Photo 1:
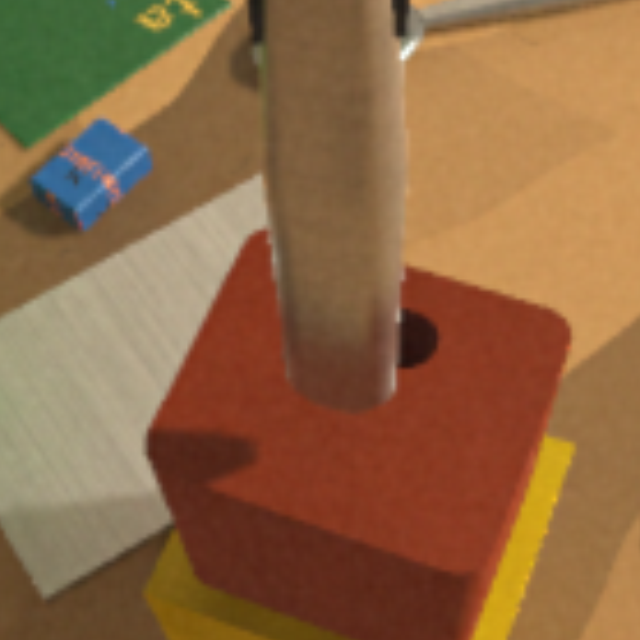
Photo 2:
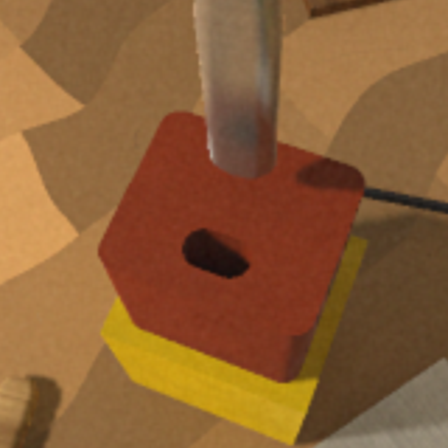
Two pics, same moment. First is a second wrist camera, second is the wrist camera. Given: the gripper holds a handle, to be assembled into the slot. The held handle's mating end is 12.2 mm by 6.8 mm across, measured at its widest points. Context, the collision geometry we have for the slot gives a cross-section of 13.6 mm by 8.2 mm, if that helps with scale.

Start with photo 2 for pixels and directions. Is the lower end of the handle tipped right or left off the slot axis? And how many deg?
right, 0.5°
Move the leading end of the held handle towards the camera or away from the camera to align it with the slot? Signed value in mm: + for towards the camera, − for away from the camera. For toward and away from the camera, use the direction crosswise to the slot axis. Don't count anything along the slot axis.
13
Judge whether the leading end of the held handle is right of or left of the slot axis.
right
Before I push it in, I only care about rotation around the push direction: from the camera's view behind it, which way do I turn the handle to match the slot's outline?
Clockwise
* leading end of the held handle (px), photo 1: (341, 394)
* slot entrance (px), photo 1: (384, 332)
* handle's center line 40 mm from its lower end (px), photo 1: (332, 133)
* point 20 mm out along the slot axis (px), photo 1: (386, 225)
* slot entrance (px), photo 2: (216, 253)
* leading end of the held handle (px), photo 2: (243, 167)
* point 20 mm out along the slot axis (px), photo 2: (211, 202)
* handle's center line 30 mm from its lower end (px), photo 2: (239, 57)
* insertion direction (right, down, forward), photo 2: [0.03, 0.35, 0.94]
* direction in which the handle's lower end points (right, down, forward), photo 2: [0.04, 0.36, 0.93]
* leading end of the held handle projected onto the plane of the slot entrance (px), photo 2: (243, 189)
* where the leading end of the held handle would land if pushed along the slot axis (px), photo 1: (343, 430)
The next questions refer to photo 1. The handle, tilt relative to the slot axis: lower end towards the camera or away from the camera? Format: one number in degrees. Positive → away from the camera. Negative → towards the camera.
0.2
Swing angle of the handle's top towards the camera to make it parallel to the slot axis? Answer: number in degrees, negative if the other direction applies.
-0.2
